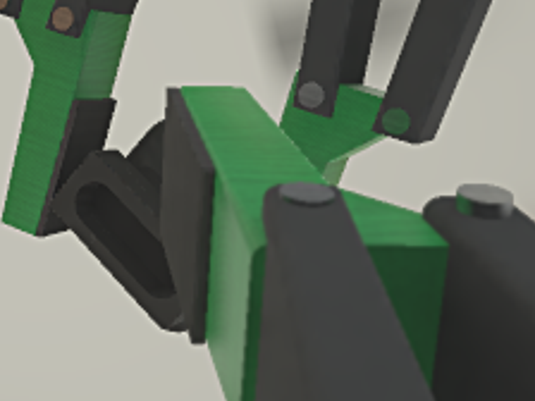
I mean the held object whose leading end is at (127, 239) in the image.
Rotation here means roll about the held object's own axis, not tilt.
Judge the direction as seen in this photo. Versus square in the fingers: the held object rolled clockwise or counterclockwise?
Clockwise
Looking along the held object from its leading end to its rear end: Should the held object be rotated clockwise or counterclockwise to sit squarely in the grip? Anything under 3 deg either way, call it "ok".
Counterclockwise
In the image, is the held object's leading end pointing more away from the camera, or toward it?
Toward
